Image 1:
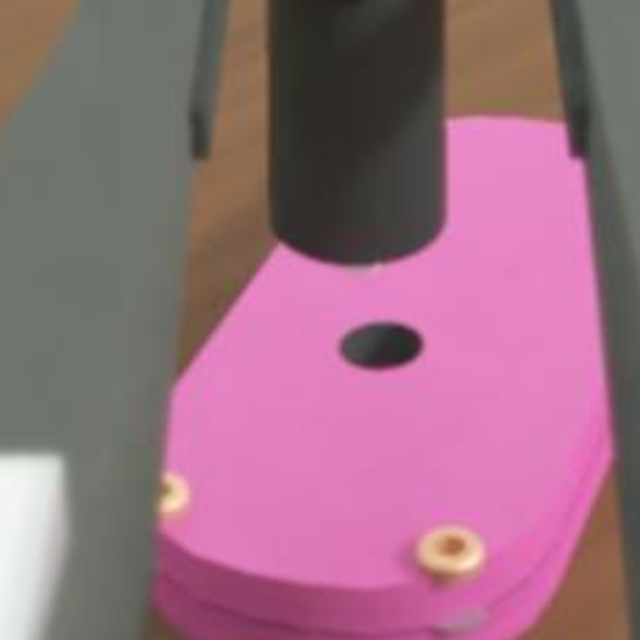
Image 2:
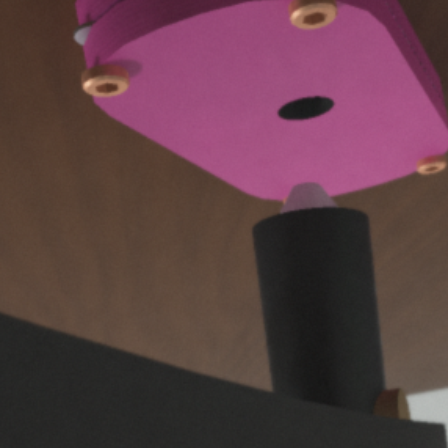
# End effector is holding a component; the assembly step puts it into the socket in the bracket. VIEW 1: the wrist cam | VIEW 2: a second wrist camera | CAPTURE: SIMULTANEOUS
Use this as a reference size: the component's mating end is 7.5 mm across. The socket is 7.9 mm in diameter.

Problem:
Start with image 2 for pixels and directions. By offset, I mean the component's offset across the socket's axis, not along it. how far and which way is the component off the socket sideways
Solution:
2.0 mm left

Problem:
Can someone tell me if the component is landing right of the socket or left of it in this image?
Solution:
It's landing left of it.

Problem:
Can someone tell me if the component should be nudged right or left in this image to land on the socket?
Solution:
It should be nudged right.

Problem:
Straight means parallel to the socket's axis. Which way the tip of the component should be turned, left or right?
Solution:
It should be turned to the left.

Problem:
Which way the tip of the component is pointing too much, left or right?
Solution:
It points too much to the right.

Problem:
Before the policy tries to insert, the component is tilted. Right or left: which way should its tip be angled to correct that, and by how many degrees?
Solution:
Left, 4 degrees

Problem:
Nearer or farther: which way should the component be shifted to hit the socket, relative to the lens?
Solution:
Farther
